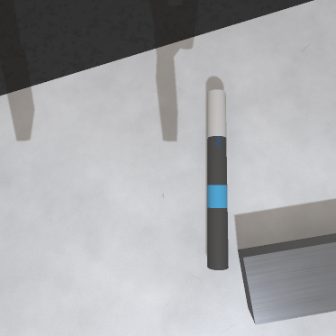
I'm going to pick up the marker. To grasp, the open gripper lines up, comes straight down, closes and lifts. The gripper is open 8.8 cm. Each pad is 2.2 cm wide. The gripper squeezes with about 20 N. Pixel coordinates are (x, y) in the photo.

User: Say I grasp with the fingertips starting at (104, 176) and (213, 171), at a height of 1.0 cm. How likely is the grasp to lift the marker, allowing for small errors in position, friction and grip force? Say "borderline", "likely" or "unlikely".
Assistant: unlikely
